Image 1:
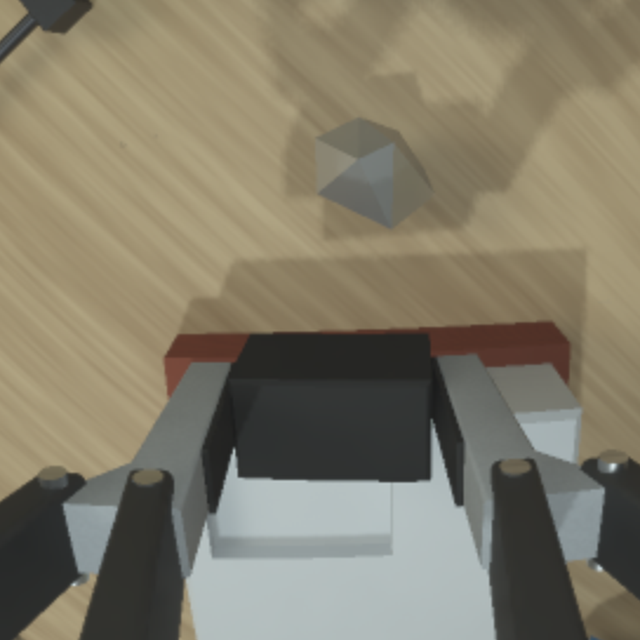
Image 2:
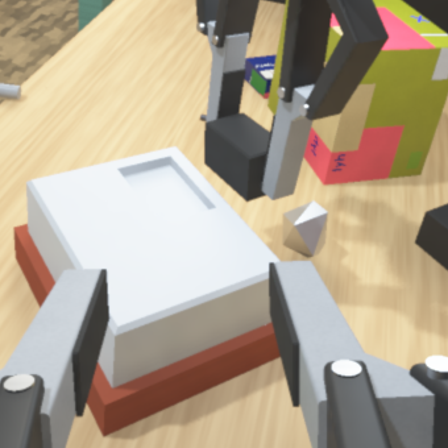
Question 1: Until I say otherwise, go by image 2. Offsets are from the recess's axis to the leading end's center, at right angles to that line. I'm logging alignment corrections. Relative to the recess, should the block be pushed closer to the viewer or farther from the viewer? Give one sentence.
It should be pushed closer to the viewer.
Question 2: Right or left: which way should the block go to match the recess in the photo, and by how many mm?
Left, 37.2 mm
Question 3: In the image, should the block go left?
Yes
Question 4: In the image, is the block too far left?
No
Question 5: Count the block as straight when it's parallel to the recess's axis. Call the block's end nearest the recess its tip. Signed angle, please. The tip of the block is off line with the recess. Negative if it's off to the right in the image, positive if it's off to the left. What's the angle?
-5°
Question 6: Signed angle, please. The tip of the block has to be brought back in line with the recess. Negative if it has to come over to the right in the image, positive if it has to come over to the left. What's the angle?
5°
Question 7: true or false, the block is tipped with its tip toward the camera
true
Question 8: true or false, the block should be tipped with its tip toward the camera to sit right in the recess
false
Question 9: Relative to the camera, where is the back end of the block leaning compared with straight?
Away from the camera
